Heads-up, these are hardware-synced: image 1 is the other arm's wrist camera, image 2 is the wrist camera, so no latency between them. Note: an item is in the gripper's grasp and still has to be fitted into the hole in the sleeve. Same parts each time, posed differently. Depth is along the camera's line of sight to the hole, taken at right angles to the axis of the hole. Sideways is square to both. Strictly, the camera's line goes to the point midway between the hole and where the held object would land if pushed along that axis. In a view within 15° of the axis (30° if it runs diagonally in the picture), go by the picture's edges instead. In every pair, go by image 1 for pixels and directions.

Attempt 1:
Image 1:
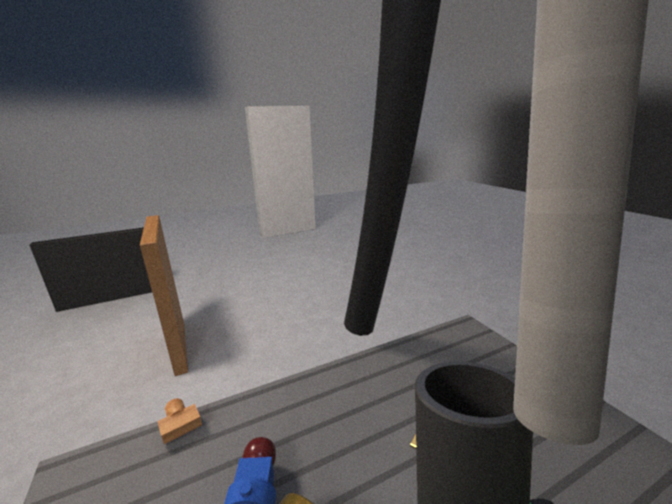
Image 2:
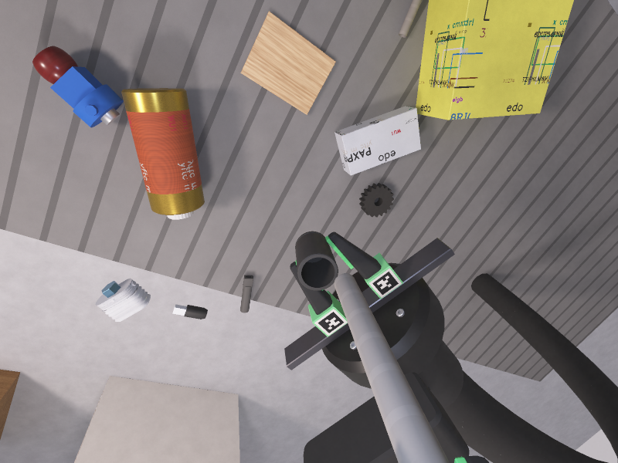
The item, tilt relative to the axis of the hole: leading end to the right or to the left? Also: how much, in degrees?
Left, 1 deg
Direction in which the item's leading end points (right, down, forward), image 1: [0.05, 0.98, 0.18]

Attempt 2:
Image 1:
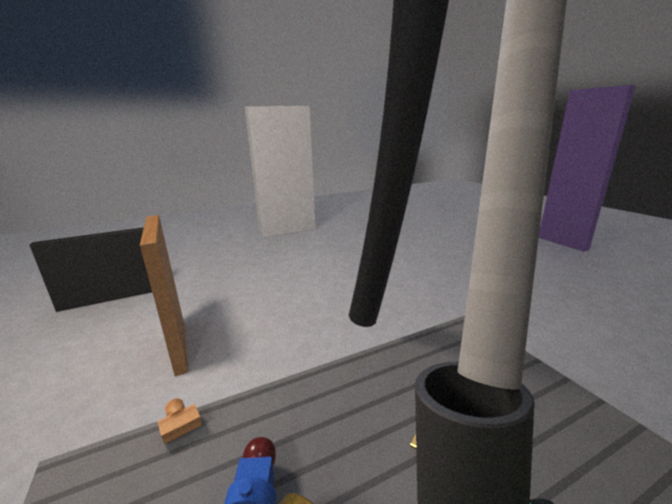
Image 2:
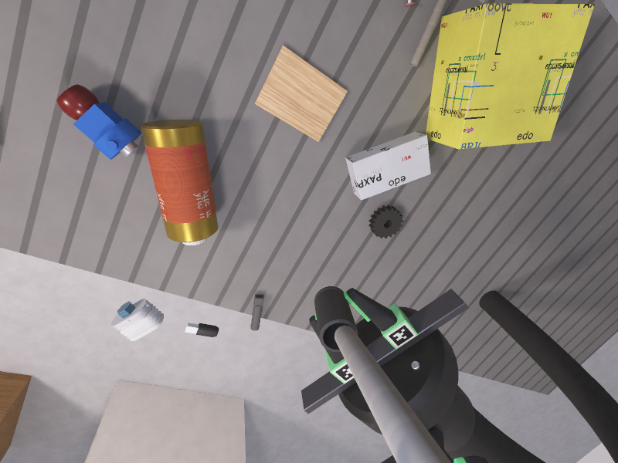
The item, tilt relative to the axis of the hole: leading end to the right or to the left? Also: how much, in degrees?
Left, 6 deg
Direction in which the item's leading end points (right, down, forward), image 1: [-0.16, 0.99, -0.07]

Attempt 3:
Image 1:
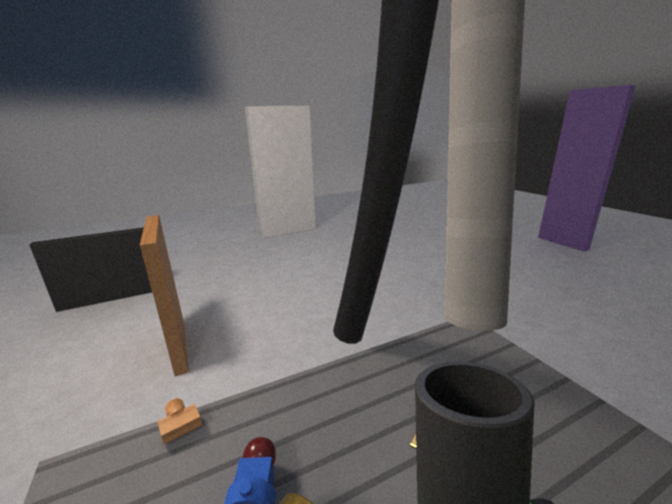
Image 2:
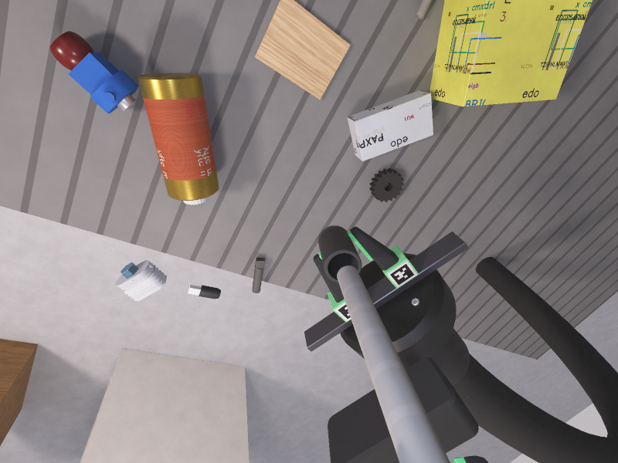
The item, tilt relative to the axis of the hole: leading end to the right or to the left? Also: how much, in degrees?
Left, 1 deg
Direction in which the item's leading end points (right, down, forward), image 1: [0.03, 0.99, 0.16]
